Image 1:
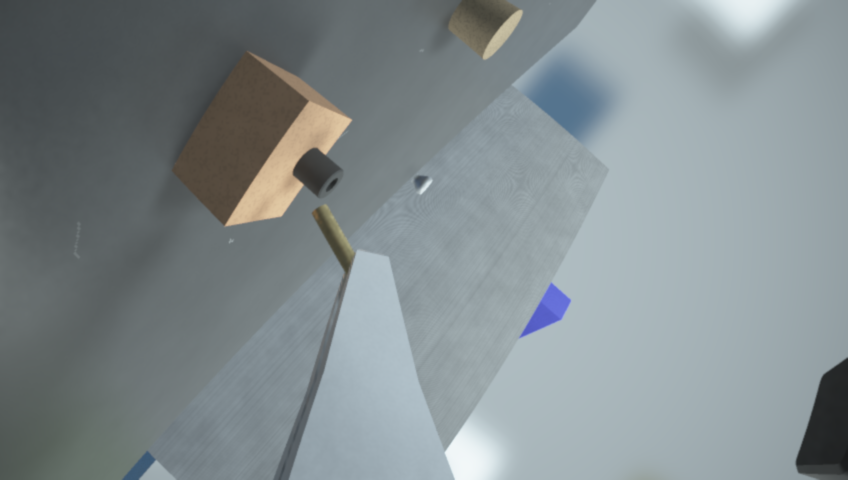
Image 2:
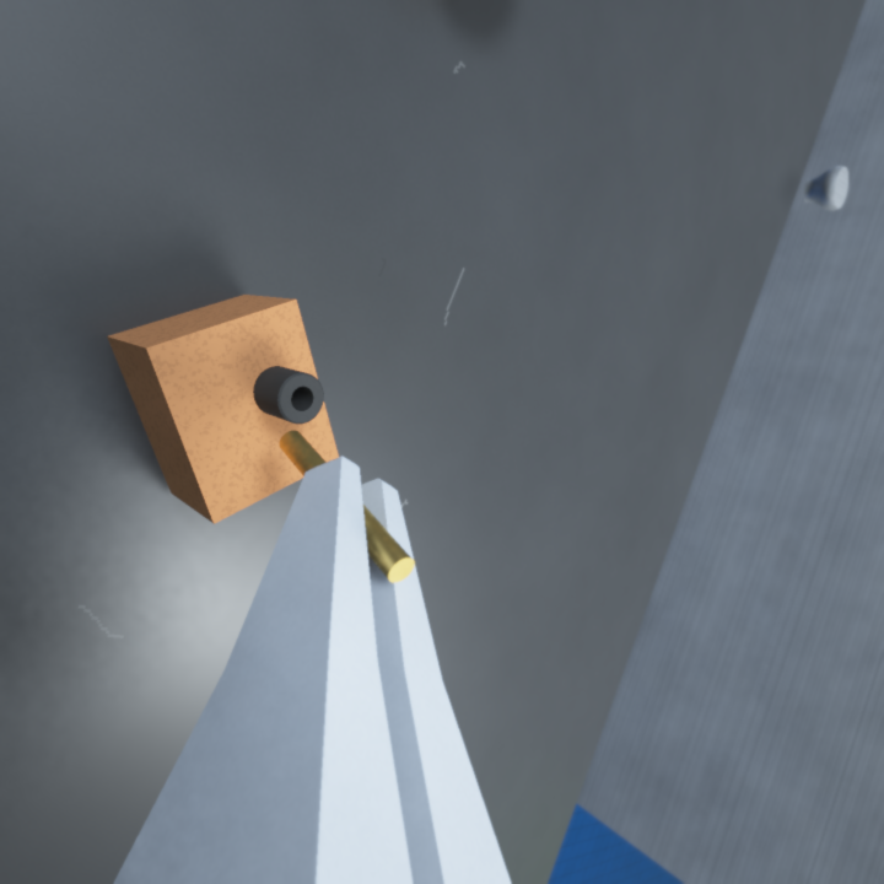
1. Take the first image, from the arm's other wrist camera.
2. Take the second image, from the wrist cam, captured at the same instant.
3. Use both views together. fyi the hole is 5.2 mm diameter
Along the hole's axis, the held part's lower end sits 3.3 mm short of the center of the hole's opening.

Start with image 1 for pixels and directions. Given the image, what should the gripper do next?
Swing the held part's rear end 18.0 deg up in the image and 3.9 deg farther from the camera, pivoting on its tip. Move the held part 7.4 mm up in the image and 4.7 mm farther from the camera. Then slide it straight in.
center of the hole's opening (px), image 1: [332, 184]
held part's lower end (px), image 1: [319, 209]
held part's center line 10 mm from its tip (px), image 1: [337, 240]
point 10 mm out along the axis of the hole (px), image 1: [357, 207]
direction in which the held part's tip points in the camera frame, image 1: [-0.52, -0.84, 0.11]
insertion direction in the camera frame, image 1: [-0.76, -0.65, 0.03]
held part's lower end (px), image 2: [290, 441]
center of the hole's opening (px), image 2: [302, 398]
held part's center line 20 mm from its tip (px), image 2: [339, 498]
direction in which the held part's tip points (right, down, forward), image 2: [-0.58, -0.51, 0.63]
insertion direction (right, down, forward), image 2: [-0.68, -0.21, 0.71]
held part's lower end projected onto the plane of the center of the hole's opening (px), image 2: [282, 437]
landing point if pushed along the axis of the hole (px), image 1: [310, 202]

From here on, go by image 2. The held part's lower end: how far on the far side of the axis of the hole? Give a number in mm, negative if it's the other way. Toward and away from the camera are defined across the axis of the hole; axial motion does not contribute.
-1.2
